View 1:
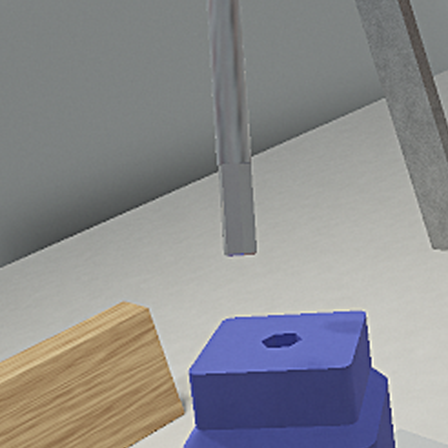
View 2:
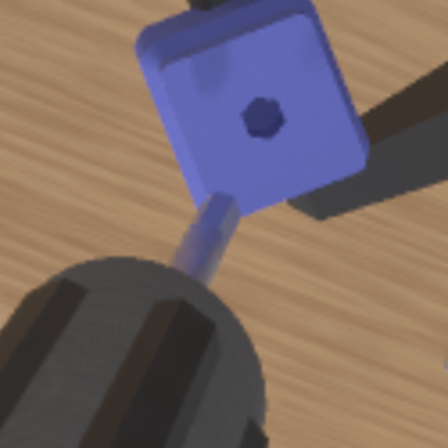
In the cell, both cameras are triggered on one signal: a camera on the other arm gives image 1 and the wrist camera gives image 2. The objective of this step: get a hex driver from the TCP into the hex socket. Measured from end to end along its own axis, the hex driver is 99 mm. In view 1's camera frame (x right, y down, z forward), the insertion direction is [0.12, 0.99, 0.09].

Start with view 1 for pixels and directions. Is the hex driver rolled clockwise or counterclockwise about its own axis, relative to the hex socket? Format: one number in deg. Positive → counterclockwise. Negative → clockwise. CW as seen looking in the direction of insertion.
-4
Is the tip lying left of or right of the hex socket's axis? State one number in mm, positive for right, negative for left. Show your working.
Tip at [240, 255], hex socket at [281, 340]
Gap along the axis ≈ 7.1 mm
Pushed straight in, it lands at [248, 318]
Its miss has a component of 30.1 px left
Scale that way ≈ 9.45 px/mm
Offset = 30.1 / 9.45 = 3.2 mm
Final answer: -3.2
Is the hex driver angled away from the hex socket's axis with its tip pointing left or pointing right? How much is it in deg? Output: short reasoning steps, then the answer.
Tip at [240, 255]
20 mm back along its center line: [228, 75]
If it were straight, that would be at [217, 74]
The difference has a component of 10.3 px right
At about 9.11 px/mm, that's 10.3 / 9.11 = 1.1 mm
Its rear end leans asin(1.1 / 20) = 3° that way, so its tip points left
Final answer: Left, 3°
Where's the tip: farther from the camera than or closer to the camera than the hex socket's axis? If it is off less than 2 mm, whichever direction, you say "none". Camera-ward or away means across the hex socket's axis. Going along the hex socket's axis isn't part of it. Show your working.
Tip at [240, 255], hex socket at [281, 340]
Gap along the axis ≈ 7.1 mm
Pushed straight in, it lands at [248, 318]
Its miss has a component of 26.1 px farther from the camera
Scale that way ≈ 3.23 px/mm
Offset = 26.1 / 3.23 = 8.1 mm
Final answer: Farther
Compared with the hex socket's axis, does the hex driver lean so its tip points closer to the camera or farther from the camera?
Closer
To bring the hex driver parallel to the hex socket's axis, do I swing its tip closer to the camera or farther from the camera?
Farther
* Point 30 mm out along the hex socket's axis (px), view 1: [245, 49]
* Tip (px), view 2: [221, 209]
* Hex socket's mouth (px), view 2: [263, 118]
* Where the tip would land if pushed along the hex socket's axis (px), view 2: [214, 194]
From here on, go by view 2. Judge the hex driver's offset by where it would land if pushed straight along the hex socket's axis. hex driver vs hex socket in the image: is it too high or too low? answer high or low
low
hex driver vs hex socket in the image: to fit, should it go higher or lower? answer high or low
high
